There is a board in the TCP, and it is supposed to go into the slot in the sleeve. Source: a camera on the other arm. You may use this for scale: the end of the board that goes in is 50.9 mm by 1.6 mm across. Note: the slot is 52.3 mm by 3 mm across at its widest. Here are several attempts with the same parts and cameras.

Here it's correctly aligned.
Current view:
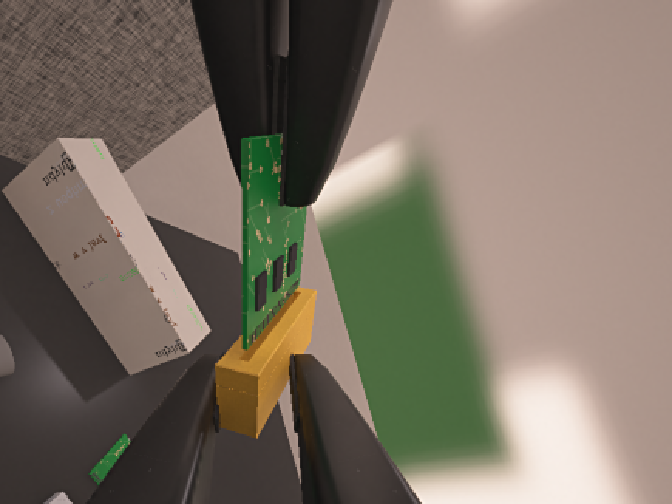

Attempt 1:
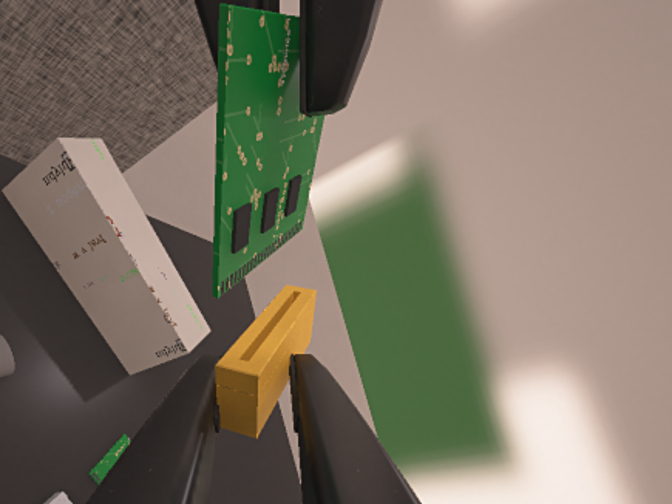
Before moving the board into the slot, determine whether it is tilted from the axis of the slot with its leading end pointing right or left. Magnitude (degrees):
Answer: 5.4° left
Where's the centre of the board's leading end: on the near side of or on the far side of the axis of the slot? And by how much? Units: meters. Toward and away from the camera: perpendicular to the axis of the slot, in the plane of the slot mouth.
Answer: 0.0062 m to the near side
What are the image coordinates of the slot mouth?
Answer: (274, 320)
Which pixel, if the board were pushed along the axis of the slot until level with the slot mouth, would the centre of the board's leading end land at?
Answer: (262, 328)

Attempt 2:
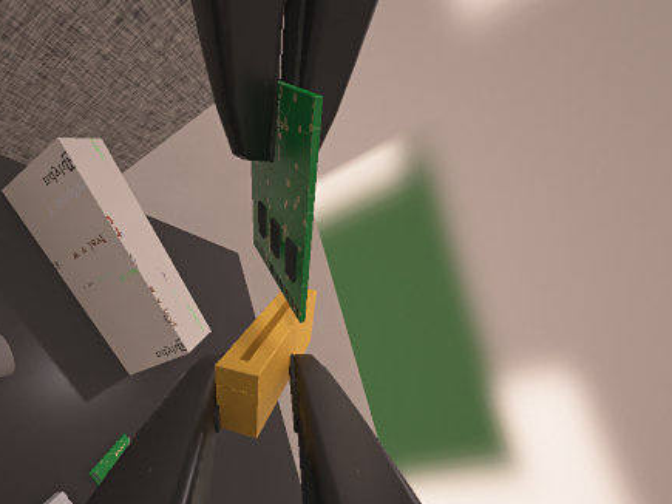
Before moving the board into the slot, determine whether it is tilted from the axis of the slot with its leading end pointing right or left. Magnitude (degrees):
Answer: 2.2° right
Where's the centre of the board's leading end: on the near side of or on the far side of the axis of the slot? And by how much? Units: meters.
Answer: 0.0034 m to the far side
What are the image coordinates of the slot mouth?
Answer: (274, 320)
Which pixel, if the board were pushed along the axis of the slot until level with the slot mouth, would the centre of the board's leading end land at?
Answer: (273, 315)

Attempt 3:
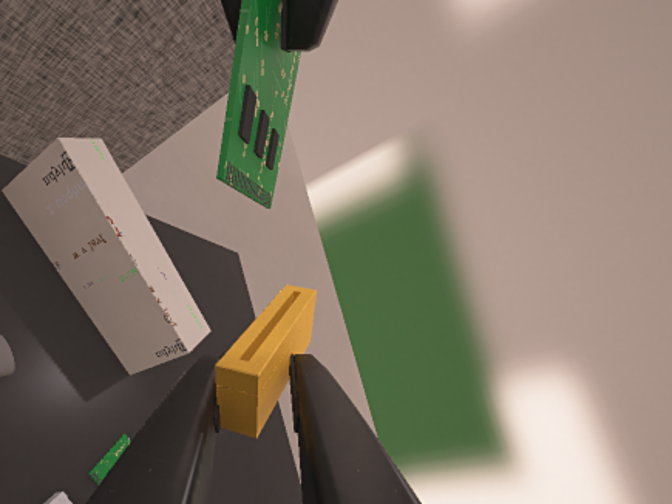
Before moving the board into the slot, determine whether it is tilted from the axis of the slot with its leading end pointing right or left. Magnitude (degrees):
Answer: 9.7° left
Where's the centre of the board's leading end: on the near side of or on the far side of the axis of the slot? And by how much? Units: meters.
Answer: 0.0029 m to the far side
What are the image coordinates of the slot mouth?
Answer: (274, 320)
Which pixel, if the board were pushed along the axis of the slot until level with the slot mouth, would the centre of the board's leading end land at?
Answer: (248, 315)

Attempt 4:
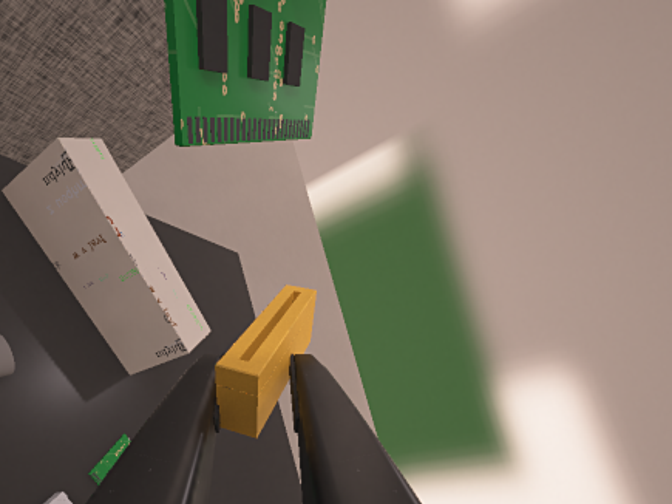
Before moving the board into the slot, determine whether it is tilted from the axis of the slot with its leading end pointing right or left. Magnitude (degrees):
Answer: 1.2° left
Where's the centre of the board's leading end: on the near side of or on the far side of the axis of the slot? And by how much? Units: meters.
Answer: 0.0191 m to the near side
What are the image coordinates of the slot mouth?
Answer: (274, 320)
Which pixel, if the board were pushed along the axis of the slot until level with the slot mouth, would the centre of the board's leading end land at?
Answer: (254, 350)

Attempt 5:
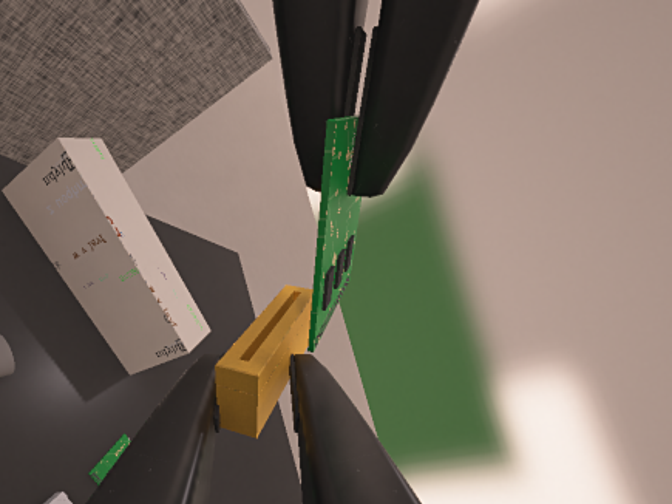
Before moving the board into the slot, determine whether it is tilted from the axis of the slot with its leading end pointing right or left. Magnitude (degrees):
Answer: 1.7° right
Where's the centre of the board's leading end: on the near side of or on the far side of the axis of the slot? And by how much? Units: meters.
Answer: 0.0035 m to the near side
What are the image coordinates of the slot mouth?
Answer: (274, 320)
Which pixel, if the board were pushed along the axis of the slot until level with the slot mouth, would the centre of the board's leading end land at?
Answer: (328, 330)

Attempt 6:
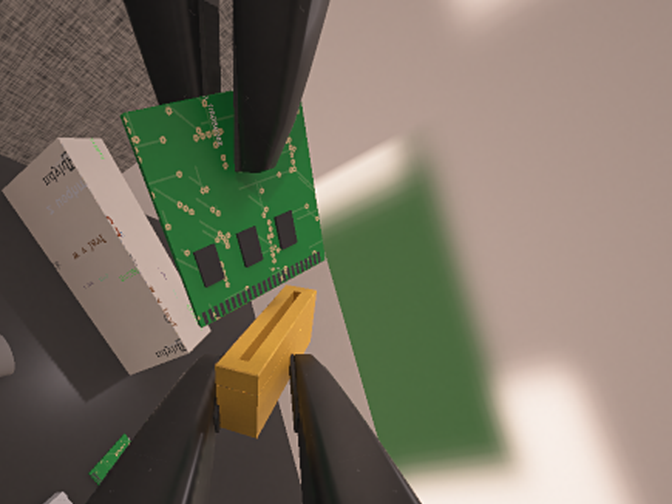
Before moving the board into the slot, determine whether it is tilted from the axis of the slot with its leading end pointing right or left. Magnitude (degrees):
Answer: 15.7° right
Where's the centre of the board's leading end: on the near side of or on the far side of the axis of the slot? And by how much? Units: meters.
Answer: 0.0041 m to the near side
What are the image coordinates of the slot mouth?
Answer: (274, 320)
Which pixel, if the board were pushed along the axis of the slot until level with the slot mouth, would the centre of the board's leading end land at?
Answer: (267, 325)

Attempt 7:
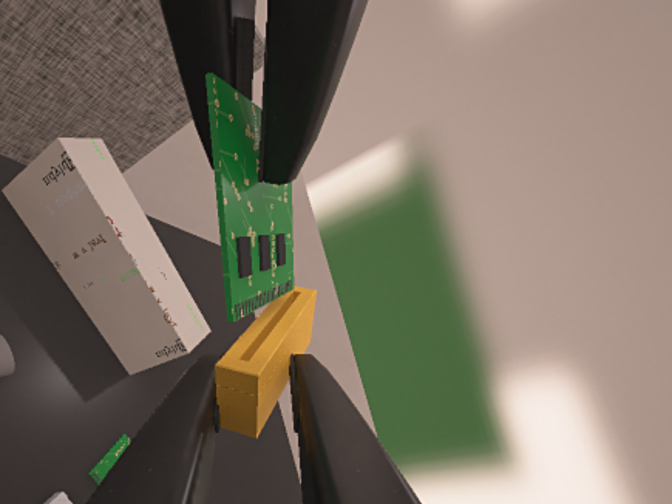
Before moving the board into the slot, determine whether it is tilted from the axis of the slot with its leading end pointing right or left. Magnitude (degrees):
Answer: 5.3° right
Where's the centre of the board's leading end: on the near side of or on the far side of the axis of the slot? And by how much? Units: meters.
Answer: 0.0072 m to the near side
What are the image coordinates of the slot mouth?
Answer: (274, 320)
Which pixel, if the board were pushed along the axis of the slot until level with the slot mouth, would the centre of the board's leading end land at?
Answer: (266, 330)
